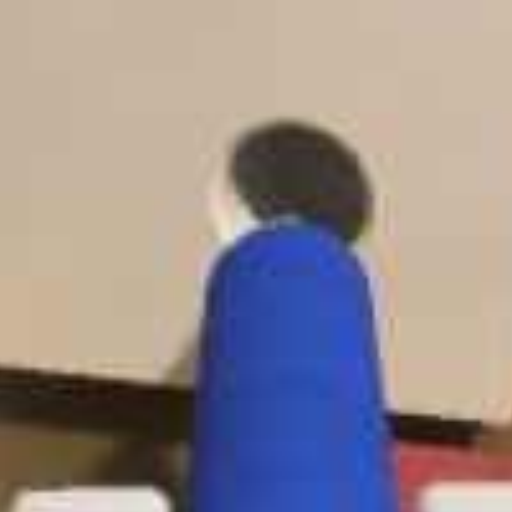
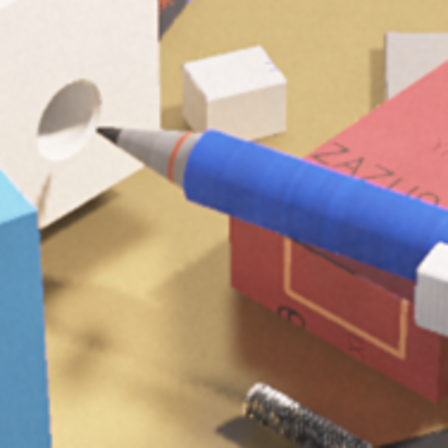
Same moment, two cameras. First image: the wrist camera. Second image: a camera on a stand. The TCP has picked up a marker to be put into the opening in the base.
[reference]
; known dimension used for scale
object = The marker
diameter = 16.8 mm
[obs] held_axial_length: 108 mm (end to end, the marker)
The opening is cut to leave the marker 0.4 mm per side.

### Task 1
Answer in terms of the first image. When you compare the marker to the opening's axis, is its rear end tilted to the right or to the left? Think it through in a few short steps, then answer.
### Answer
Leading end at (287, 218)
50 mm back along its center line: (289, 393)
If it were straight, that would be at (153, 383)
The difference has a component of 132.2 px to the right
At about 10.79 px/mm, that's 132.2 / 10.79 = 12.3 mm
Its rear end leans asin(12.3 / 50) = 14° that way, so its leading end points to the left
Answer: right
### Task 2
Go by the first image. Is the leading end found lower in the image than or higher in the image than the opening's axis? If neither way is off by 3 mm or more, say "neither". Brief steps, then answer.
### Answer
Leading end at (287, 218), opening at (291, 202)
Gap along the axis ≈ 7.5 mm
Pushed straight in, it lands at (302, 199)
Its miss has a component of 3.5 px toward the top of the picture
Scale that way ≈ 8.36 px/mm
Offset = 3.5 / 8.36 = 0.4 mm
Answer: neither
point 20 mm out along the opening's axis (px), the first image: (246, 256)
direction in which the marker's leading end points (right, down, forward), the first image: [-0.04, -0.48, 0.88]
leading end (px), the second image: (97, 129)
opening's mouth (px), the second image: (69, 119)
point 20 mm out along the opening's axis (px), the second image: (132, 157)
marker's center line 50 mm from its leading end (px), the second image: (294, 197)
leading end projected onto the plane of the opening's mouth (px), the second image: (73, 115)
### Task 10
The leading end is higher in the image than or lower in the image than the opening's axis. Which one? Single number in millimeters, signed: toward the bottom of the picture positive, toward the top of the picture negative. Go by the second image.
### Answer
-1.3
